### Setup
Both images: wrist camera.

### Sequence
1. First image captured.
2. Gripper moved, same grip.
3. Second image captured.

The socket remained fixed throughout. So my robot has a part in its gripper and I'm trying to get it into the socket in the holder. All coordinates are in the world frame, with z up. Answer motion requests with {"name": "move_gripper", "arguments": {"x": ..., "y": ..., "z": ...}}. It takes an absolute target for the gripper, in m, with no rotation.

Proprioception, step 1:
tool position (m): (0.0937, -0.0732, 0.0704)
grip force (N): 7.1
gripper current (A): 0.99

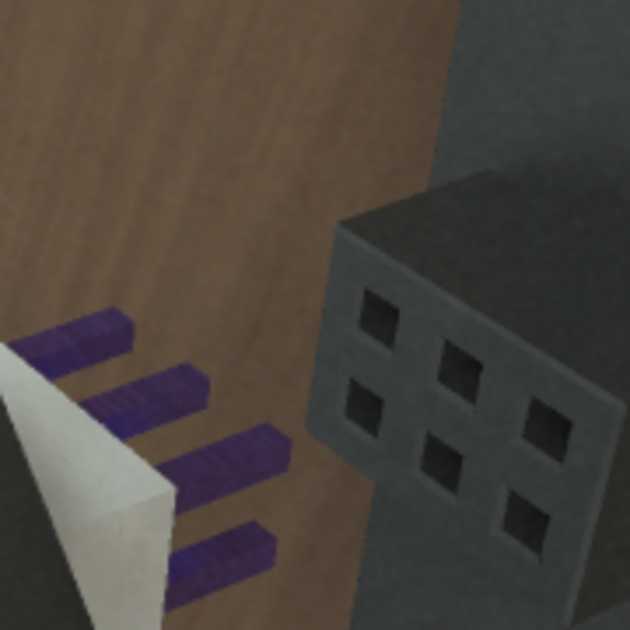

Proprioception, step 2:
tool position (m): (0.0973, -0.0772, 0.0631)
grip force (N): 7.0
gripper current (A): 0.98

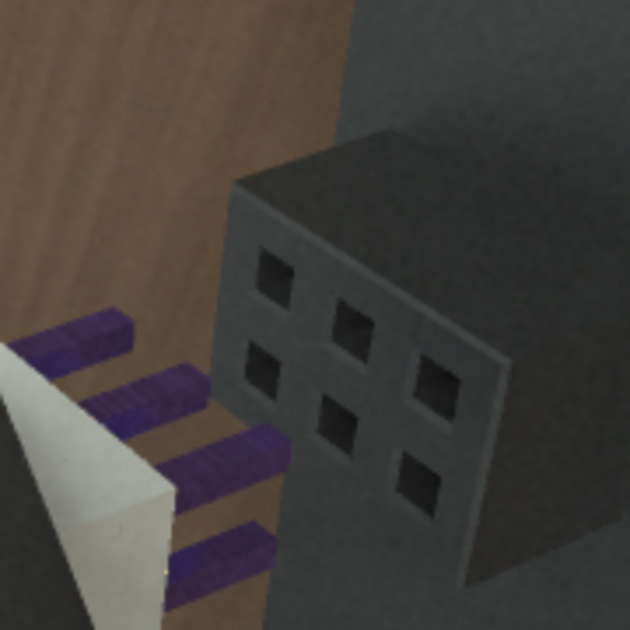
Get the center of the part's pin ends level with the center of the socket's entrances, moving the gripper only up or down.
{"name": "move_gripper", "arguments": {"x": 0.0973, "y": -0.0772, "z": 0.0501}}
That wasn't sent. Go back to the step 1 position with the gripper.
{"name": "move_gripper", "arguments": {"x": 0.0937, "y": -0.0732, "z": 0.0704}}
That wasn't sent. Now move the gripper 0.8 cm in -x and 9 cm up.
{"name": "move_gripper", "arguments": {"x": 0.0893, "y": -0.0772, "z": 0.1531}}
